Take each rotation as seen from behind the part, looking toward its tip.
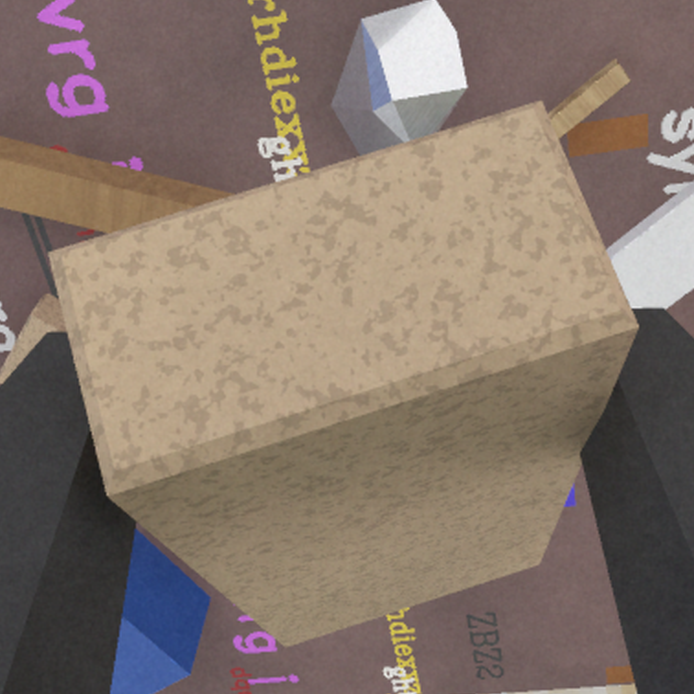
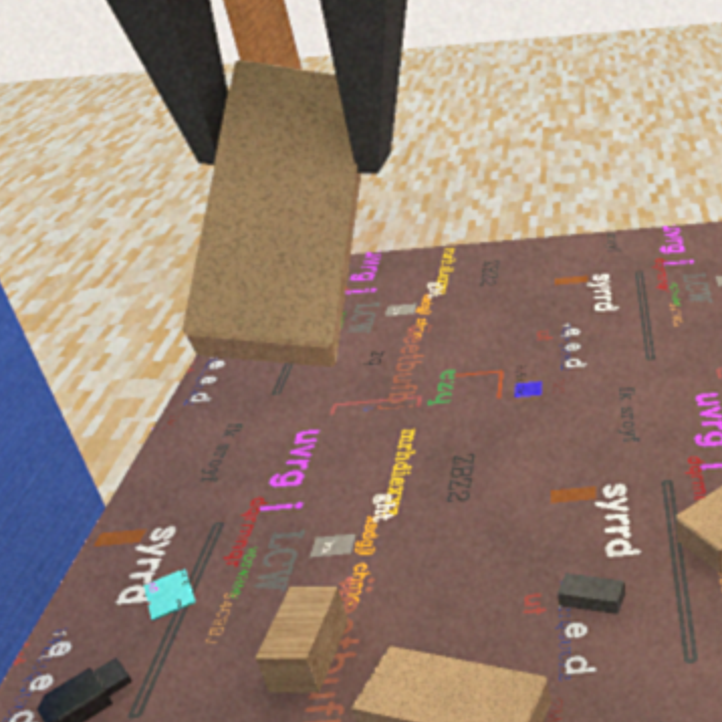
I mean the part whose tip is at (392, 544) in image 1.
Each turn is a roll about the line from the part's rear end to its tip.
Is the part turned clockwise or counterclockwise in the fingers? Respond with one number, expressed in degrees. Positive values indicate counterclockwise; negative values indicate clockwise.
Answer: 14.9
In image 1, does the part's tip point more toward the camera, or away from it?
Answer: away
